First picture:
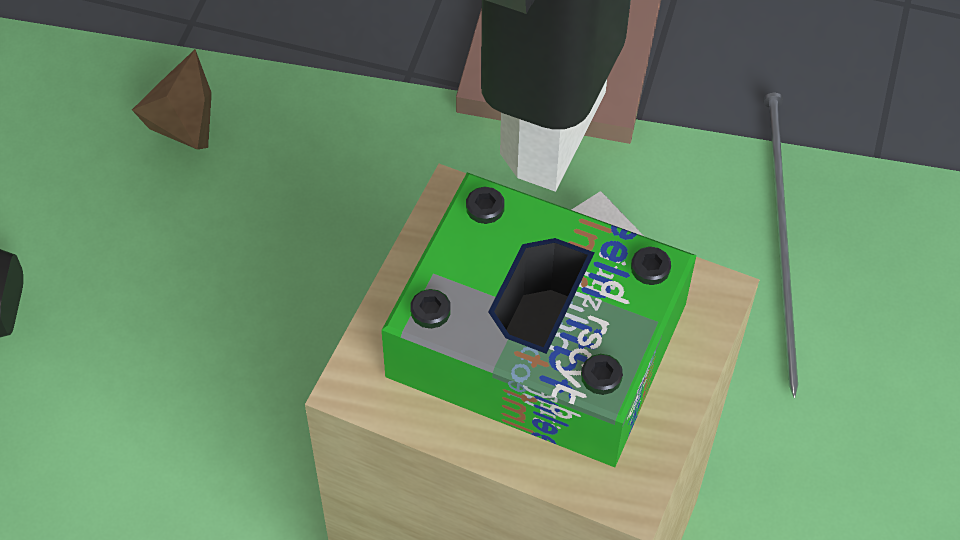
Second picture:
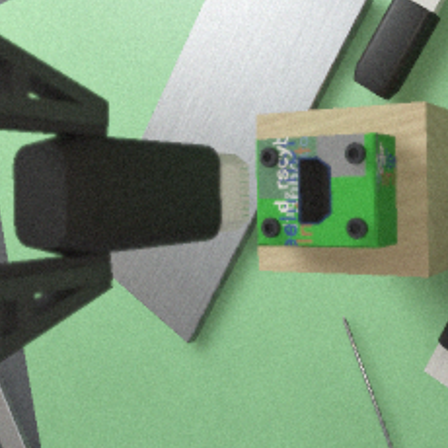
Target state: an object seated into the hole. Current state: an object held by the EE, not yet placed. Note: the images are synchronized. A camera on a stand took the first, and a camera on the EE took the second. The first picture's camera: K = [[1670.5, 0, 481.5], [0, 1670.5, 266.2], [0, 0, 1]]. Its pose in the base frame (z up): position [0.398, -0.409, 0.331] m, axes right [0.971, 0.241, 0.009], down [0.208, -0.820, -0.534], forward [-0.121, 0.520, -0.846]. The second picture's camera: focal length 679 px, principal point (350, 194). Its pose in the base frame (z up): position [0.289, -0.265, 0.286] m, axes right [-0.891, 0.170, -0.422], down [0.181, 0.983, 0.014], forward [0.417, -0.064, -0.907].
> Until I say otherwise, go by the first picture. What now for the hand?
It's lined up and straight, so push it straight in.

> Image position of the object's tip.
(549, 131)

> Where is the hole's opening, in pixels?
(538, 290)

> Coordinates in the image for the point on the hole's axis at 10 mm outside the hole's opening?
(540, 253)

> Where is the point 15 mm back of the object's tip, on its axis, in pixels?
(554, 57)

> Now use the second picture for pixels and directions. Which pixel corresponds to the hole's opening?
(314, 190)

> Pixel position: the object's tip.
(233, 192)

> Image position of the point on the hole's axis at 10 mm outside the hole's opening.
(297, 191)

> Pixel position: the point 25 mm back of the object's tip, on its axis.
(159, 193)

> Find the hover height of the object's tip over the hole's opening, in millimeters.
39.3 mm

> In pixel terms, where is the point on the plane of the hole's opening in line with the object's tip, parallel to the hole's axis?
(314, 190)

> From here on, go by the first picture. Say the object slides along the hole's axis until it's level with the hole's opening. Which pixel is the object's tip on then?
(538, 289)

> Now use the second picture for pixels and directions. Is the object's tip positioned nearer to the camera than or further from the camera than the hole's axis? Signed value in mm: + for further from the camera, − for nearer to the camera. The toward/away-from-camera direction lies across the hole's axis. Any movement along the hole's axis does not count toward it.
0.0
